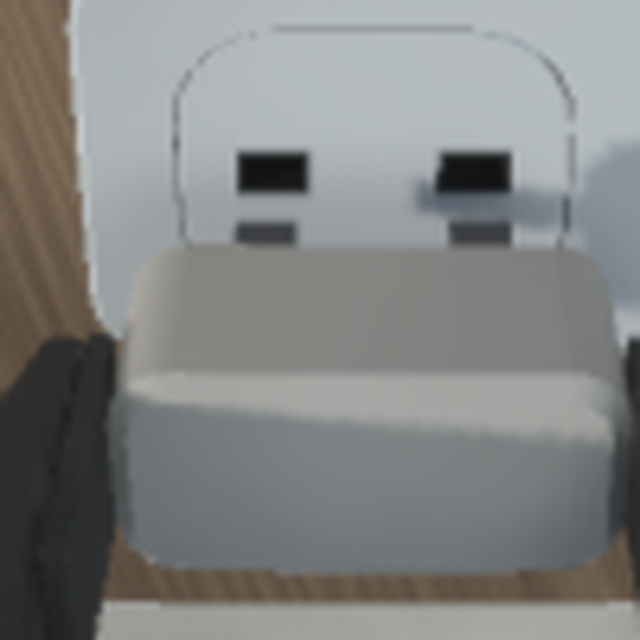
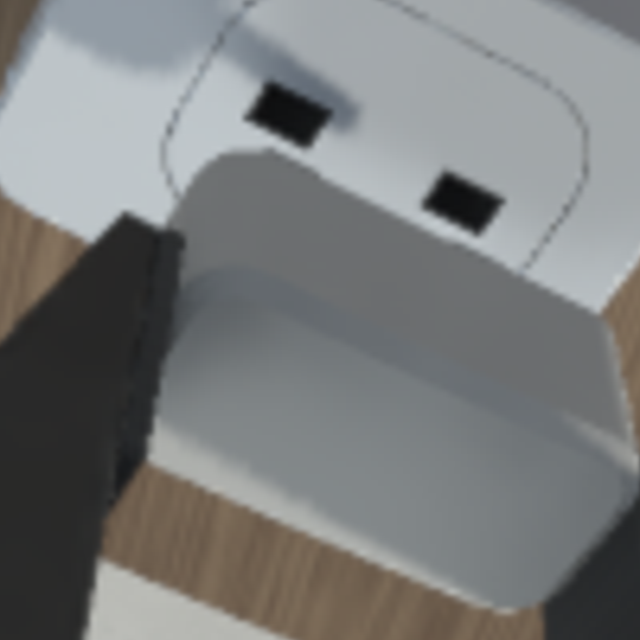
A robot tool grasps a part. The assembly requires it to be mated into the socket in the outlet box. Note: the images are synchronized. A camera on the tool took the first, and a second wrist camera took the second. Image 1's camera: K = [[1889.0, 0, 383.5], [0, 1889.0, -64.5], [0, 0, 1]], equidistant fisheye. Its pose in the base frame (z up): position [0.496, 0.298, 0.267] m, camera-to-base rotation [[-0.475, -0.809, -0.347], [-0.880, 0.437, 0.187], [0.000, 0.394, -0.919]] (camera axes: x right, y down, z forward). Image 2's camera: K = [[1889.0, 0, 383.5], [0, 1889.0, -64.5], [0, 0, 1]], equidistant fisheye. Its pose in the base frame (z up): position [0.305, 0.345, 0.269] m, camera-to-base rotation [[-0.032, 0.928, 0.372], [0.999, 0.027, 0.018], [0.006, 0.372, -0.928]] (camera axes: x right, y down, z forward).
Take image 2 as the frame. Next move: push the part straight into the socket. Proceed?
Yes. It's lined up and straight, so guide it straight in.
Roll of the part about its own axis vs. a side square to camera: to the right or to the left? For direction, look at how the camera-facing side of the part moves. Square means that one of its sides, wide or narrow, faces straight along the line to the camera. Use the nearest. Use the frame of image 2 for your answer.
right
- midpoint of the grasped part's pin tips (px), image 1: (373, 234)
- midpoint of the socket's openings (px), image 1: (373, 173)
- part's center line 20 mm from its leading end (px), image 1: (371, 346)
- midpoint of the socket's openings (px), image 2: (376, 160)
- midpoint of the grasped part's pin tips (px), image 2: (376, 218)
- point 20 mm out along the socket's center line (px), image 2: (376, 255)
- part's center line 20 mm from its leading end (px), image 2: (377, 325)
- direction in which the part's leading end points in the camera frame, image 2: [-0.01, -0.37, 0.93]
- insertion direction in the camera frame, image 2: [-0.01, -0.37, 0.93]
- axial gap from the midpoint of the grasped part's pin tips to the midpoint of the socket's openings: 13 mm
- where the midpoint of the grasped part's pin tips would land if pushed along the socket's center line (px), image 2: (376, 160)
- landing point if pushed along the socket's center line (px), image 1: (373, 173)
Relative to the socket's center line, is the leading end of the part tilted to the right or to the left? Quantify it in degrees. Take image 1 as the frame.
0°
